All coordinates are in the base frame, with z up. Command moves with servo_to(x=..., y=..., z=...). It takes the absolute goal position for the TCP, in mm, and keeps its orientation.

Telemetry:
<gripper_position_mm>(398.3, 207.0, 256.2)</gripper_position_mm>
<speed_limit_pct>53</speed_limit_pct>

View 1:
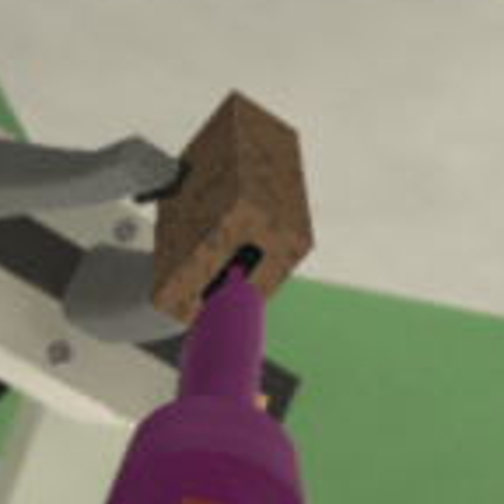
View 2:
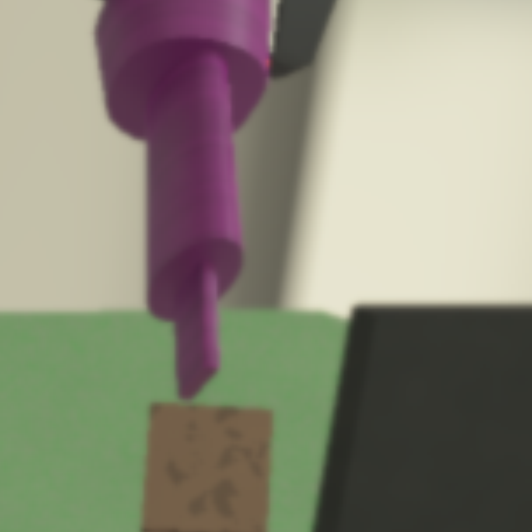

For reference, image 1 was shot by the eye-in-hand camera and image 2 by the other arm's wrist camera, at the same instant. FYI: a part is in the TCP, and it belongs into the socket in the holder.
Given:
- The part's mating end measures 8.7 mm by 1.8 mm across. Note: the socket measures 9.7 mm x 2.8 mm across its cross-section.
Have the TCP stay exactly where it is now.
servo_to(x=398.3, y=207.0, z=256.2)
